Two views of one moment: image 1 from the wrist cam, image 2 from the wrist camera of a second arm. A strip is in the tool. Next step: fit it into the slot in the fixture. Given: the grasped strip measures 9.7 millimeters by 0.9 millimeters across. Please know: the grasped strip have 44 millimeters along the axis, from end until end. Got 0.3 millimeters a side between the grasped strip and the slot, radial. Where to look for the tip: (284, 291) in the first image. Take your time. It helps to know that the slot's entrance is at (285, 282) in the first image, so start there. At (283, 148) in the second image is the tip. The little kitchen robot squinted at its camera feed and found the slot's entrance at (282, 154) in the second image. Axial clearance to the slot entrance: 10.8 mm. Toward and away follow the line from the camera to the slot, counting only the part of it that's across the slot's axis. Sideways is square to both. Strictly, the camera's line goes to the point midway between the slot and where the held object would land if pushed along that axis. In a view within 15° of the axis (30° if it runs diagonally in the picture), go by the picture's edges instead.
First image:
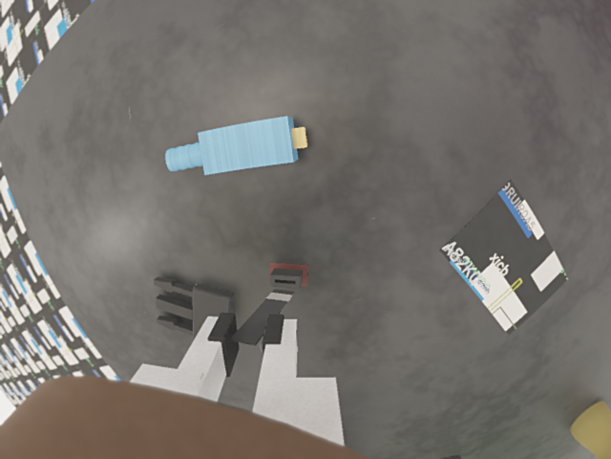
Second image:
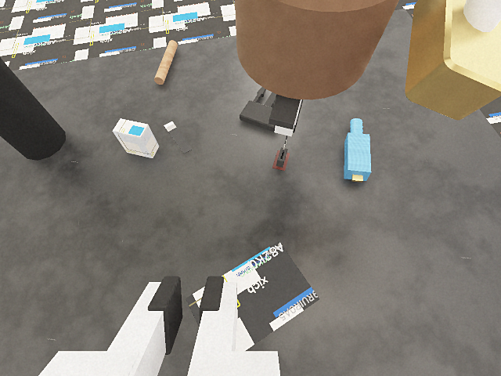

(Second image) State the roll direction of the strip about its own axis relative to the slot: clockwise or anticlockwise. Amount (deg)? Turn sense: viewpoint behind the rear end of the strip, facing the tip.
anticlockwise, 1.3 degrees
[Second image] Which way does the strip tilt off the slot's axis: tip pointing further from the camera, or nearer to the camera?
nearer
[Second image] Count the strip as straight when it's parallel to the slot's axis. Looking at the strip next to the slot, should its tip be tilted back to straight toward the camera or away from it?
Its tip should be tilted back away from the camera.
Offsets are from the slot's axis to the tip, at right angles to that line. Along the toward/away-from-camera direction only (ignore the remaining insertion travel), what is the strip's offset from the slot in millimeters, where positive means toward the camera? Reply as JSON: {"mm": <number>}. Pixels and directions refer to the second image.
{"mm": 2}
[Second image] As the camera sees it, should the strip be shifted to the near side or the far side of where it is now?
the far side
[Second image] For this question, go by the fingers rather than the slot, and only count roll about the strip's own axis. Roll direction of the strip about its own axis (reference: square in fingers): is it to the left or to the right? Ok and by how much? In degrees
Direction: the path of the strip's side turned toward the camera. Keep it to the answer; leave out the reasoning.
0.0 degrees
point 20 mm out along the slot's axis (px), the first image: (277, 299)
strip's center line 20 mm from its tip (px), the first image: (268, 310)
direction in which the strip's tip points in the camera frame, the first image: [0.26, -0.22, 0.94]
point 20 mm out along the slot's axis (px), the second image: (285, 141)
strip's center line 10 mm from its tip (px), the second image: (285, 140)
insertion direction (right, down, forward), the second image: [-0.04, 0.46, 0.88]
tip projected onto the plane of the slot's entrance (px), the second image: (282, 155)
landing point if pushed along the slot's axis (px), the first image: (288, 282)
